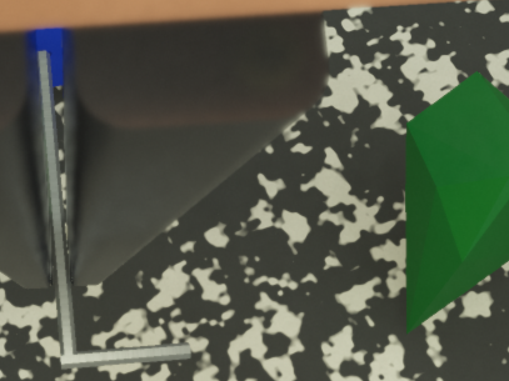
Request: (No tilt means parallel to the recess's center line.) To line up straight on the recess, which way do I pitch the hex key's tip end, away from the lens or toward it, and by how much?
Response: Away from the lens, 1.5°
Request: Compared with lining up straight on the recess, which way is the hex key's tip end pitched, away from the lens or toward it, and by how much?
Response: Toward the lens, 1.5°
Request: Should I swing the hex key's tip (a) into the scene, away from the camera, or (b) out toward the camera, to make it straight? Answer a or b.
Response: a
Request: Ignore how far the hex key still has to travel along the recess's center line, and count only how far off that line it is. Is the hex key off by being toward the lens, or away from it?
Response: Toward the lens, 4 mm.
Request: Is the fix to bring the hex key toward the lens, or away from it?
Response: Away from the lens, 4 mm.
